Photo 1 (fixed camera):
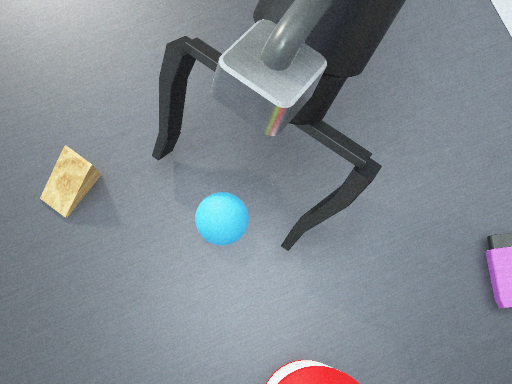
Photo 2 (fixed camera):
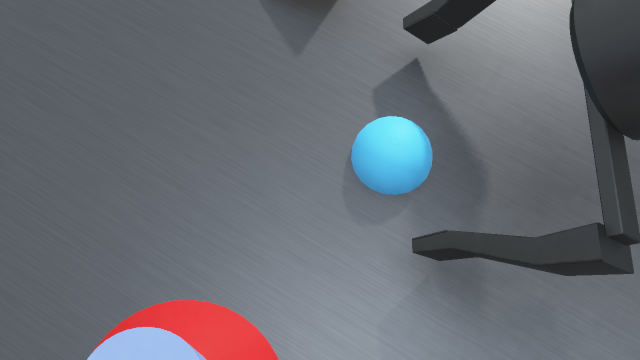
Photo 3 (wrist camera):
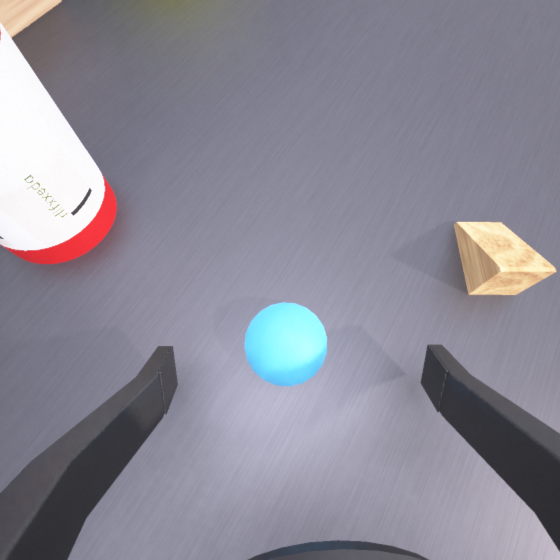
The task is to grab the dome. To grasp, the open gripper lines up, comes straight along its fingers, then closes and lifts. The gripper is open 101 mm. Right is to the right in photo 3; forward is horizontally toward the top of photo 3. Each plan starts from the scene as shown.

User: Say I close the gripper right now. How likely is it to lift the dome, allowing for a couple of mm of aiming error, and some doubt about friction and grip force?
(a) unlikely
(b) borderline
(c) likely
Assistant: a

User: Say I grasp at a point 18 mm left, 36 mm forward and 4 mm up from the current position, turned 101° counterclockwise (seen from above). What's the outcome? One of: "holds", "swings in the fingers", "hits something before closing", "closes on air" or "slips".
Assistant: slips

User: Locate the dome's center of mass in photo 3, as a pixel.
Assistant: (286, 340)
